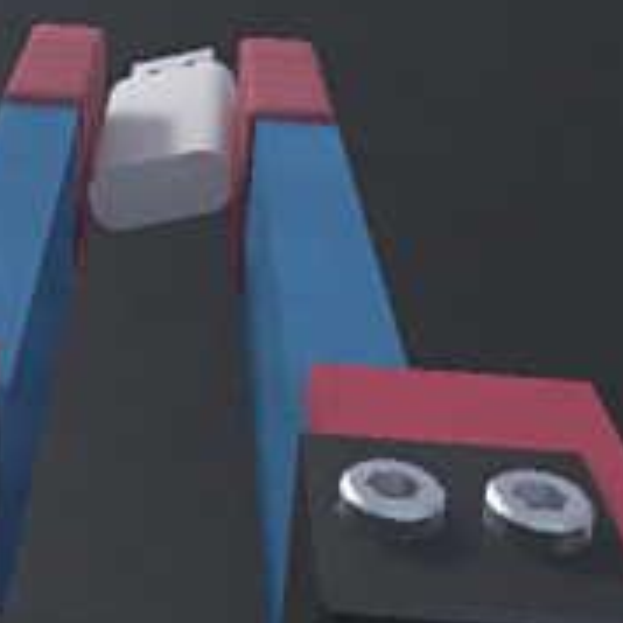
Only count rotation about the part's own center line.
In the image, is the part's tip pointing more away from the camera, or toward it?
away
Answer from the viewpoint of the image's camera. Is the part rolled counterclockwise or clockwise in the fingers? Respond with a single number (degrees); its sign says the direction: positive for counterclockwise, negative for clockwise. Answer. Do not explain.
17
